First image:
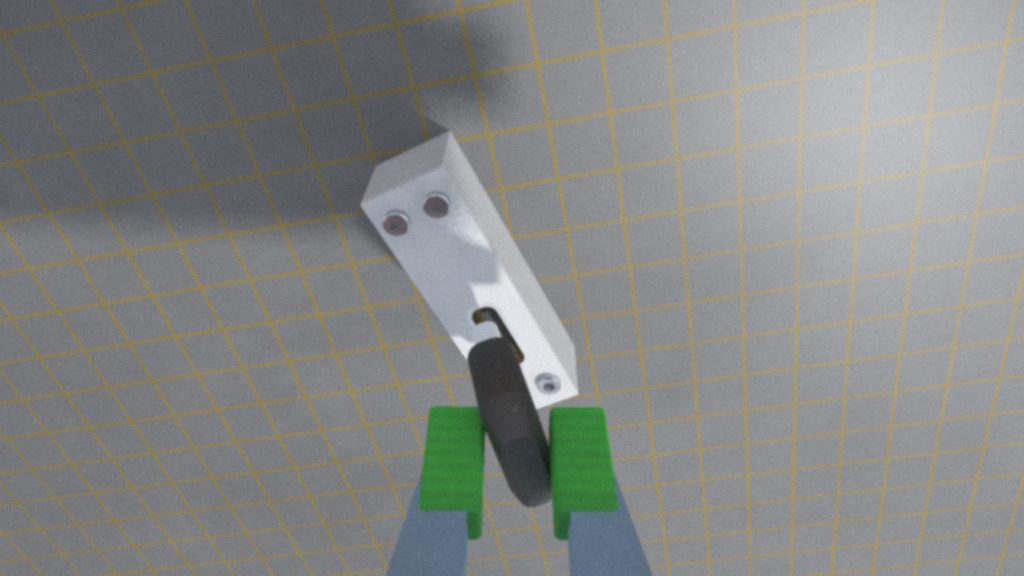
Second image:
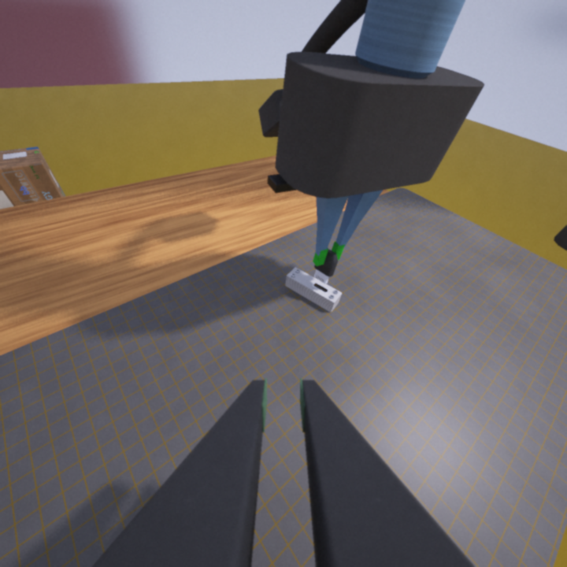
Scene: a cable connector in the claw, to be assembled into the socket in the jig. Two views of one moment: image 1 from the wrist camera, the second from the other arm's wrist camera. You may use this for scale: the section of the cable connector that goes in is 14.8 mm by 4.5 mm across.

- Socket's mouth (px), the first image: (498, 337)
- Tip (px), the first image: (494, 355)
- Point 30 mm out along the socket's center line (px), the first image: (492, 453)
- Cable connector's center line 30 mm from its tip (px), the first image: (525, 463)
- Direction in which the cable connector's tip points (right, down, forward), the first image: [-0.17, -0.45, 0.88]
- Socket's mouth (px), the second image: (320, 287)
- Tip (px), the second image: (320, 279)
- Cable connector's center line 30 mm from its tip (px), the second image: (329, 253)
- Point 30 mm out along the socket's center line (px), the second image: (326, 265)
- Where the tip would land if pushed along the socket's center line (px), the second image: (318, 285)
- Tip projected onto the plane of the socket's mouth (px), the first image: (496, 325)

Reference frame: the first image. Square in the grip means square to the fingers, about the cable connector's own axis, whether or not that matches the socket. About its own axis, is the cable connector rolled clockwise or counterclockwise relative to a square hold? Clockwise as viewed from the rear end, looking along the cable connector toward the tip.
Counterclockwise

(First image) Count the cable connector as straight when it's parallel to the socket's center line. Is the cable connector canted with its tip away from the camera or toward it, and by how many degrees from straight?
Tip away from the camera, 8°

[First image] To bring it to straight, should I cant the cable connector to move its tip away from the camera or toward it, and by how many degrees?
Tip toward the camera, 8°

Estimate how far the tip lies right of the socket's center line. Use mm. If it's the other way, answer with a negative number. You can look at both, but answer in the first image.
-1

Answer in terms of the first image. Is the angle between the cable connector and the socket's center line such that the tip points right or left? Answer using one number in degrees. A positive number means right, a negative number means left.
-11

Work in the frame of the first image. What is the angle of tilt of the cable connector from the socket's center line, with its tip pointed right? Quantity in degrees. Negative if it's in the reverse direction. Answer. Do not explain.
-11

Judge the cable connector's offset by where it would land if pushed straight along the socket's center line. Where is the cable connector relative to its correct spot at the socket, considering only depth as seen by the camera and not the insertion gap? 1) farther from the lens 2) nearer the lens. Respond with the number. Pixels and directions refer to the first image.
2

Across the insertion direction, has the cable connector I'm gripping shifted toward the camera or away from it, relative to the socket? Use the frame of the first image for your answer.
It has shifted toward the camera.

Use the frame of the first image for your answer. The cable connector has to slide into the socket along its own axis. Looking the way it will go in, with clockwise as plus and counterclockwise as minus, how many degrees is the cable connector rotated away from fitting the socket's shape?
+10°

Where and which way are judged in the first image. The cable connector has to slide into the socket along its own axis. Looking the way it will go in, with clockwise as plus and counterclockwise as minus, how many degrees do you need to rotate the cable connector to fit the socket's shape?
-10°

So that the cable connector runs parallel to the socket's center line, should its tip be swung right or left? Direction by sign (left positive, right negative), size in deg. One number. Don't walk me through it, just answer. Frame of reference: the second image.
-3

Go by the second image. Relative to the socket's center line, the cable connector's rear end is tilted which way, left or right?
Right
